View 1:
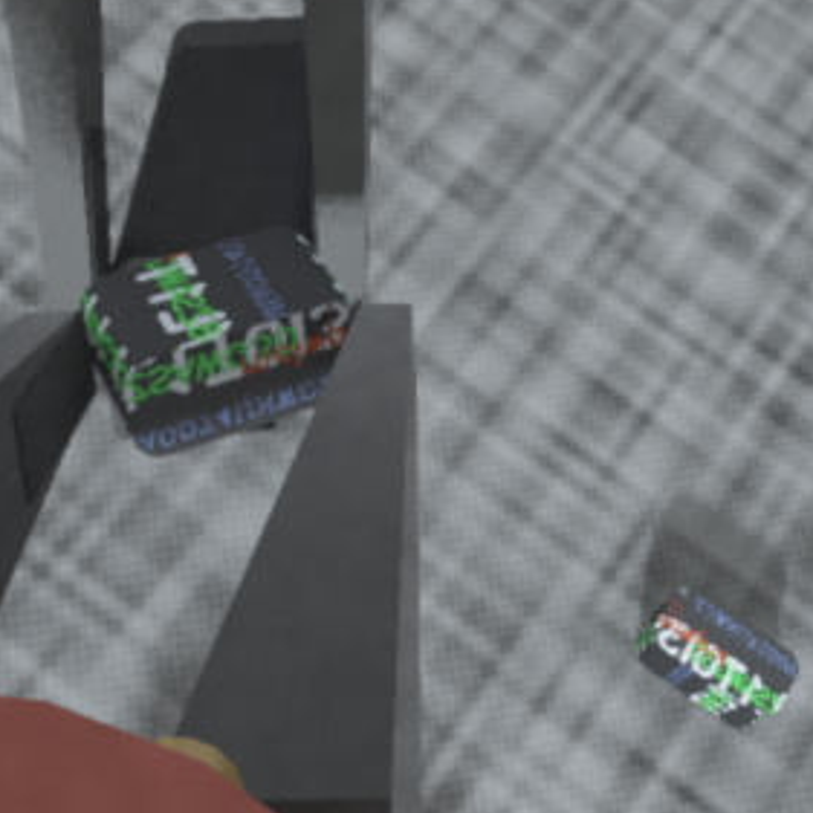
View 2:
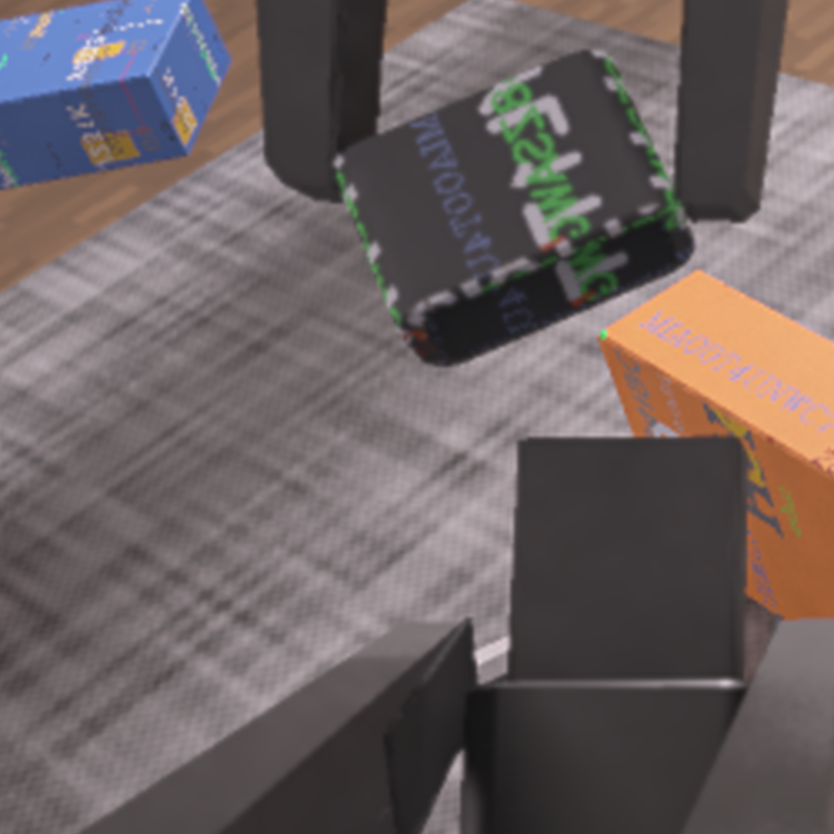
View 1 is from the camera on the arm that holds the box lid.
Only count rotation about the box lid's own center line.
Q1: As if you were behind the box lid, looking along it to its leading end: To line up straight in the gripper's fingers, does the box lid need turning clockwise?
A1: no

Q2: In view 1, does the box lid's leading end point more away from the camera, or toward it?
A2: away
